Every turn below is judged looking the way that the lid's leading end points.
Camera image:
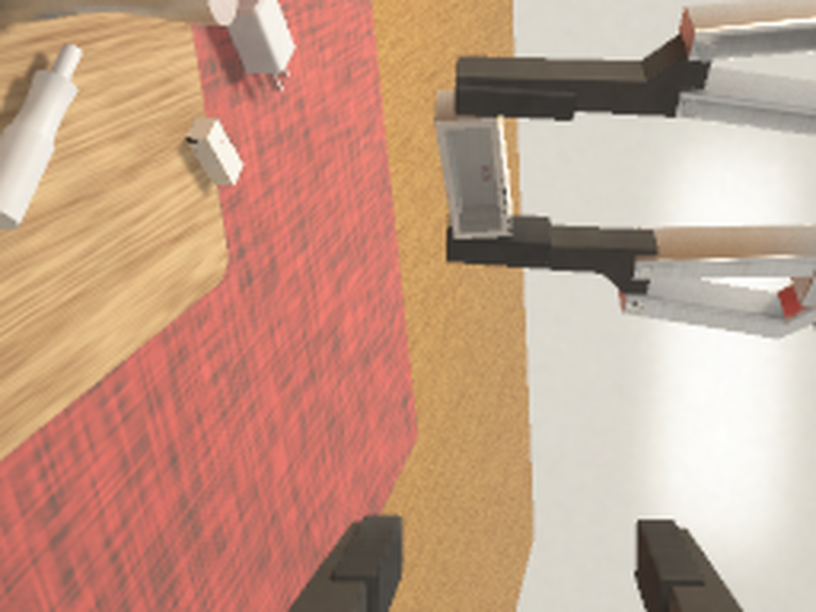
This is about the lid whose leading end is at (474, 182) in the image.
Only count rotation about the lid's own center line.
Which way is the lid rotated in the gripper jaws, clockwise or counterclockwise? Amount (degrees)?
10 degrees clockwise
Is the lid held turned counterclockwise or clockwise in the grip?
Clockwise
